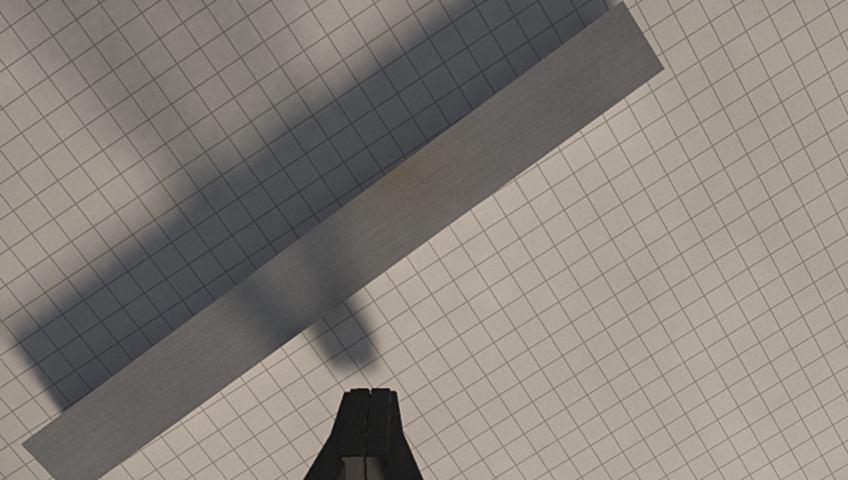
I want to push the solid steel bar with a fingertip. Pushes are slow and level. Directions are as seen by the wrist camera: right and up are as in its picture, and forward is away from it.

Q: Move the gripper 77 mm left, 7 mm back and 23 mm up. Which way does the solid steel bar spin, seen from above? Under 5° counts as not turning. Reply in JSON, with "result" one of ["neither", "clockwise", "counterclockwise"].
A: {"result": "clockwise"}
